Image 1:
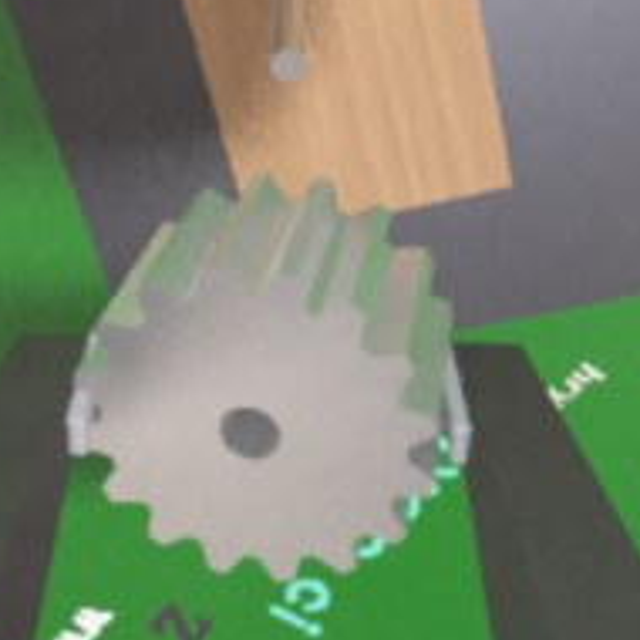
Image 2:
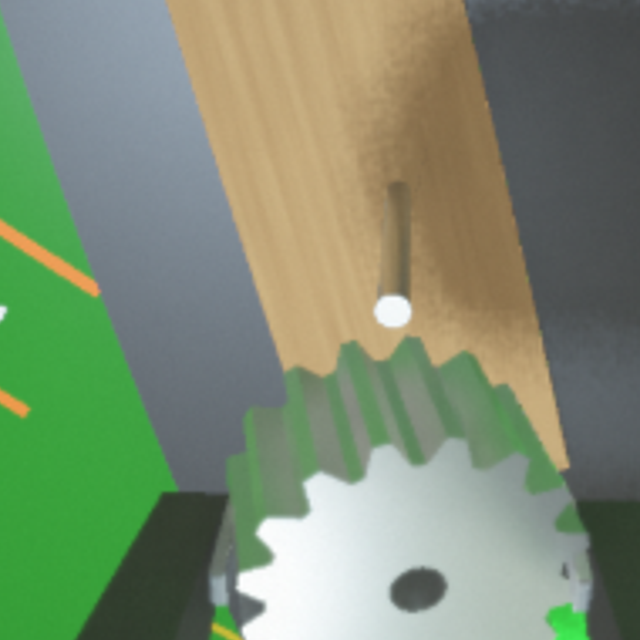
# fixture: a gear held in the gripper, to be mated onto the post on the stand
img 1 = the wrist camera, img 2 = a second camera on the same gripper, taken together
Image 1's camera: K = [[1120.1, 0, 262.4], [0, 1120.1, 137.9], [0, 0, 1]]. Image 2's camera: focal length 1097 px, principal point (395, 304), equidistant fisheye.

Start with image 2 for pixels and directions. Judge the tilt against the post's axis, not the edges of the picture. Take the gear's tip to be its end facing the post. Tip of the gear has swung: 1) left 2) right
1
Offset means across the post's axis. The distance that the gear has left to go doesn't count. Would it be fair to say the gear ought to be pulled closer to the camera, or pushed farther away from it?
pushed
